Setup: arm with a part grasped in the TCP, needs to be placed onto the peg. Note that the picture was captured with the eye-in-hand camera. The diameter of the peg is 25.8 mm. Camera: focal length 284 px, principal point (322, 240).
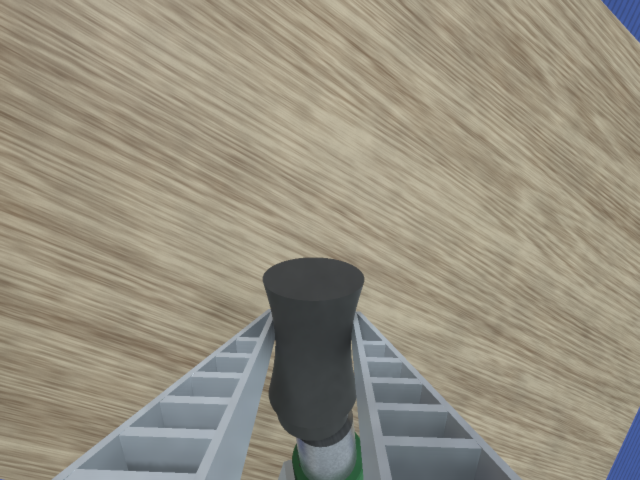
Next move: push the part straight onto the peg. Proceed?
No. Swing the part's tail end 7° to the left, pivoting on its leading end. Move the part 3.7 mm to the right and 1.1 mm toward the viewer. Then slide it straight on.
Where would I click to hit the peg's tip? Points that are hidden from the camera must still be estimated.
(323, 417)
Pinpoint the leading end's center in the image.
(312, 406)
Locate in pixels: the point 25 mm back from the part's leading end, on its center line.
(313, 358)
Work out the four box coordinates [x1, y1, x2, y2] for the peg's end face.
[293, 392, 353, 447]
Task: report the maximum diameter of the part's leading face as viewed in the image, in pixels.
72
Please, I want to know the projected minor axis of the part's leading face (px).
62
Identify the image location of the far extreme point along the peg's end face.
(319, 393)
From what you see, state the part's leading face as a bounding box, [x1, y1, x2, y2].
[276, 379, 348, 441]
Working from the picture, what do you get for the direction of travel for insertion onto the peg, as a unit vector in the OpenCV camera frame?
[0.10, 0.95, 0.31]
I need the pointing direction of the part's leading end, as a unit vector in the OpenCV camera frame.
[-0.02, 0.95, 0.30]
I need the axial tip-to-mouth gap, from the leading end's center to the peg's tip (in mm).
5.8
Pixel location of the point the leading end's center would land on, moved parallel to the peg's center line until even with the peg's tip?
(314, 416)
